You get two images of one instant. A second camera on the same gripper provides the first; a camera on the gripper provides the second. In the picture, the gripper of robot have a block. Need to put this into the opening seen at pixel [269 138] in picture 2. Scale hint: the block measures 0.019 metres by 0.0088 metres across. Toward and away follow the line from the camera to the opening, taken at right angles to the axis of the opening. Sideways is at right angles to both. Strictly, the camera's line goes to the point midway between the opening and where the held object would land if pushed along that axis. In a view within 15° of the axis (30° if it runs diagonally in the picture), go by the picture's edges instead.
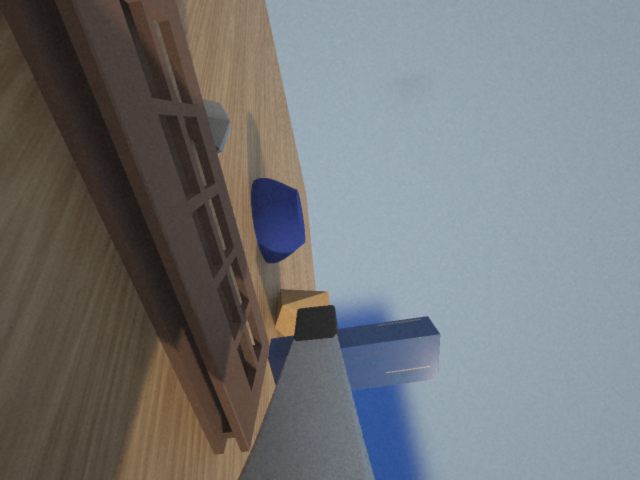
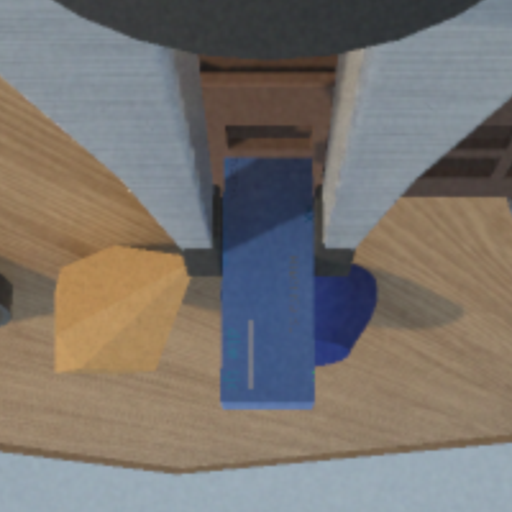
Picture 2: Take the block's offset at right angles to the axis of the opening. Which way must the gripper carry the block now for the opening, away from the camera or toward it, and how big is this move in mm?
Away from the camera, 5 mm.

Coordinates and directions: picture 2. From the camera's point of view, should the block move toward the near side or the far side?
Toward the far side.

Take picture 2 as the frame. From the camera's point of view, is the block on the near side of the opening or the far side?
The near side.

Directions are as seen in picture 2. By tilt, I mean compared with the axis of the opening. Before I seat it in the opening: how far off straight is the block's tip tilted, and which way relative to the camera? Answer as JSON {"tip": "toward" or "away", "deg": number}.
{"tip": "toward", "deg": 2}

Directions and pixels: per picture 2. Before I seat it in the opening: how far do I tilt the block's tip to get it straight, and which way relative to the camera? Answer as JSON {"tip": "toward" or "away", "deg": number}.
{"tip": "away", "deg": 2}

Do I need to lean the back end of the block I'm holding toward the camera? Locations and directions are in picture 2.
Yes.
